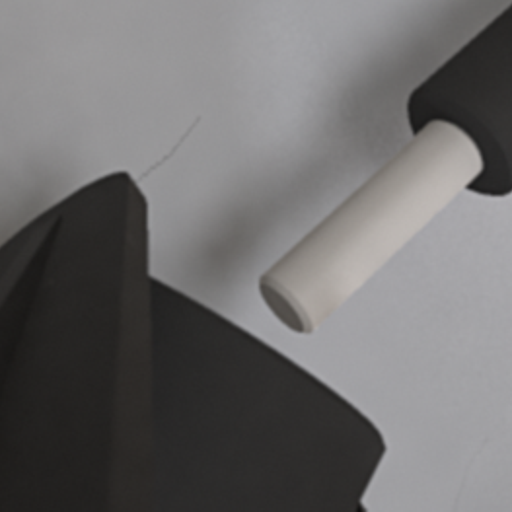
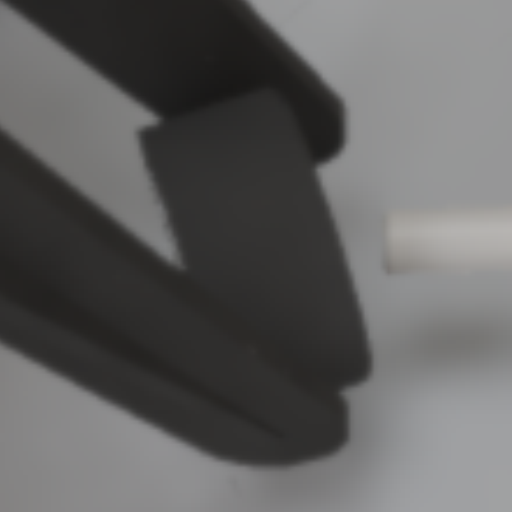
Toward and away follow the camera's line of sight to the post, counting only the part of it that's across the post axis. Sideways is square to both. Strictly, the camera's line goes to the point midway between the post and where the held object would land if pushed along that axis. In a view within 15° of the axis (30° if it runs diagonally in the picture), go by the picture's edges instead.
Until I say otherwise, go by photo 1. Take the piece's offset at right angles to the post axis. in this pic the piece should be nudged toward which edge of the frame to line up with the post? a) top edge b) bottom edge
b
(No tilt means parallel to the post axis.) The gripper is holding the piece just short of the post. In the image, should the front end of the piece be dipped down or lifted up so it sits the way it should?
down
